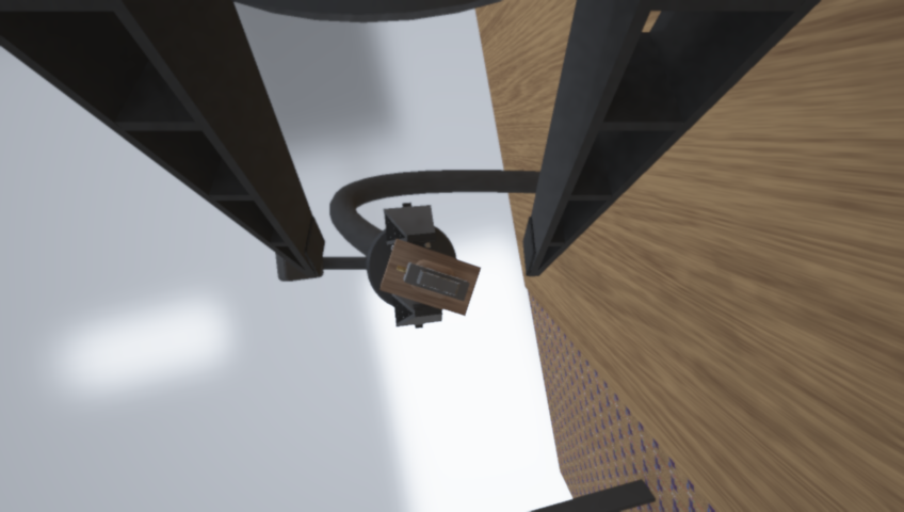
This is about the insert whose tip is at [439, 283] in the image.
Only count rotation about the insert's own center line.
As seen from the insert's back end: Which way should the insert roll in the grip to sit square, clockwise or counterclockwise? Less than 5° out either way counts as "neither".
clockwise
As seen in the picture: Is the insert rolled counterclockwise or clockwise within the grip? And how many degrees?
24.1° clockwise
